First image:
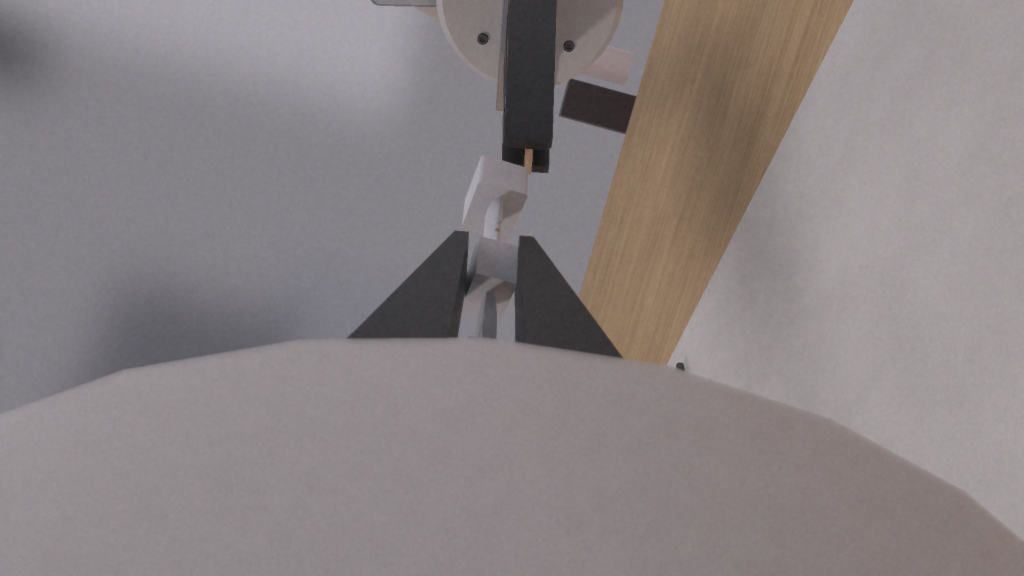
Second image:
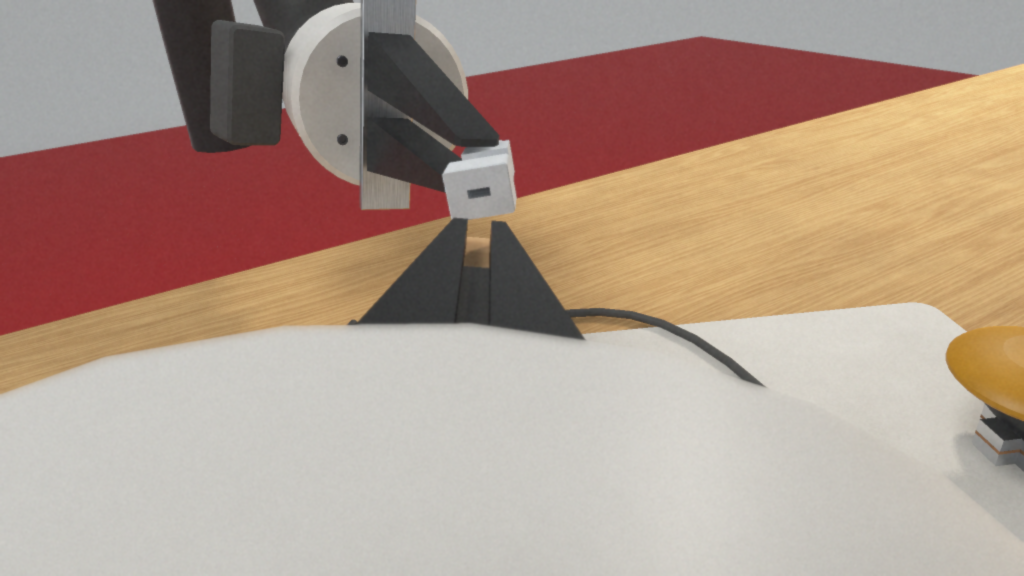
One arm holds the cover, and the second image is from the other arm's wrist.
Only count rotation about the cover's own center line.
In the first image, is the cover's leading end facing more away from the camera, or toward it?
away
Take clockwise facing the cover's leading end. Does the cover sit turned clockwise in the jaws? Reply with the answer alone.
no
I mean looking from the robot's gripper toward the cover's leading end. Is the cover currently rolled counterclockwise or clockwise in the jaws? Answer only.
clockwise
